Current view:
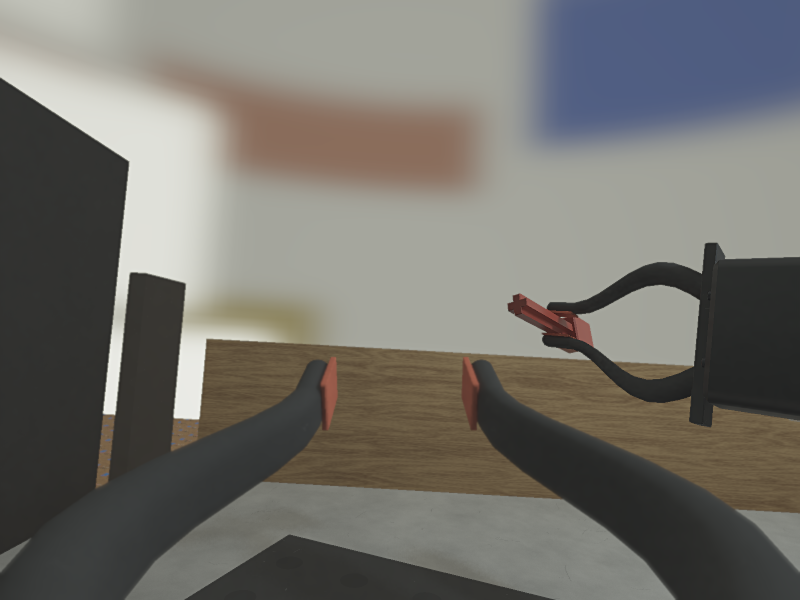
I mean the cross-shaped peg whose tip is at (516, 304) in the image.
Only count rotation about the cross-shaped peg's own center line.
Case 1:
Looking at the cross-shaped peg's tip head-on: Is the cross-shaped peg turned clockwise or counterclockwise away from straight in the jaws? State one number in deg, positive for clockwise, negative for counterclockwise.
-18

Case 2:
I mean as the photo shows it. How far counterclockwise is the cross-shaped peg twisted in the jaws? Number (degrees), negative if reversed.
+18

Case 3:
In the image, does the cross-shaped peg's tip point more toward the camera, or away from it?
toward
